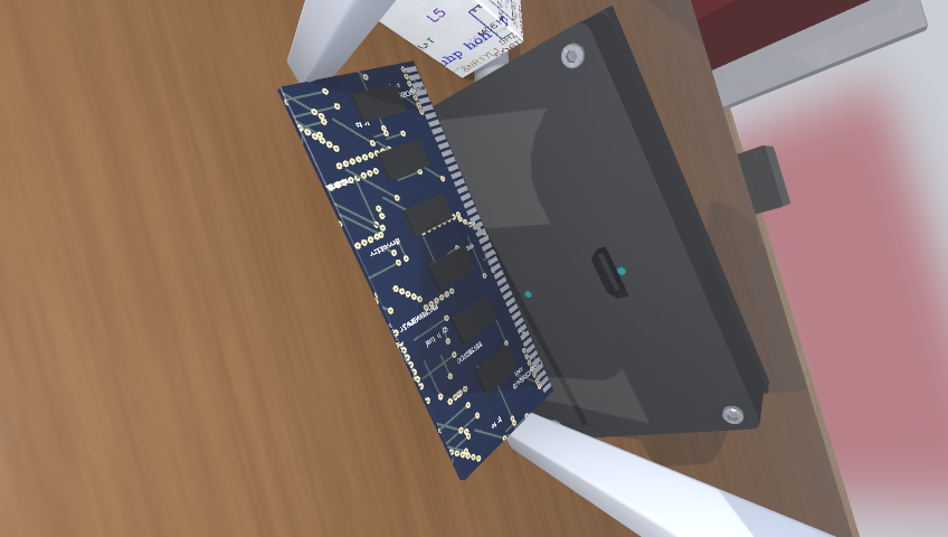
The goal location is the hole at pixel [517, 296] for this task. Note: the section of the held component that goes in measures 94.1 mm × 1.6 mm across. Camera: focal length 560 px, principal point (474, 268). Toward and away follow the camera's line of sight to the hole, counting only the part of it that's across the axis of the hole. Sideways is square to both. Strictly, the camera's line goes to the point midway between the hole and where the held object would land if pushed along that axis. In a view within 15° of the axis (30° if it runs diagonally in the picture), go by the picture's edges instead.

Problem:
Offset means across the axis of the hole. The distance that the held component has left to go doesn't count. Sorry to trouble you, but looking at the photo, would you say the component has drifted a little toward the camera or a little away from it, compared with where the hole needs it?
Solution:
toward

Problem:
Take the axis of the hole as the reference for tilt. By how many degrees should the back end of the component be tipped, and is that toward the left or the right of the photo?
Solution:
10.3°, toward the right.

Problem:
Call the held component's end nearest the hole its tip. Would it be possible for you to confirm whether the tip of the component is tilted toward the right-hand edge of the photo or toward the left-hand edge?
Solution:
It is tilted toward the right-hand edge.

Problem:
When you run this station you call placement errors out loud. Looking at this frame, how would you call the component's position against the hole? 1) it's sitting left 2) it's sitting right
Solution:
1

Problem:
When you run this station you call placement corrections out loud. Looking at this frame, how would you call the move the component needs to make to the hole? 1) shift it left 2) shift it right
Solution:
2

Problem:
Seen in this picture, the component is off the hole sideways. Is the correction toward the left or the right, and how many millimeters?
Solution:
Toward the right, 18 mm
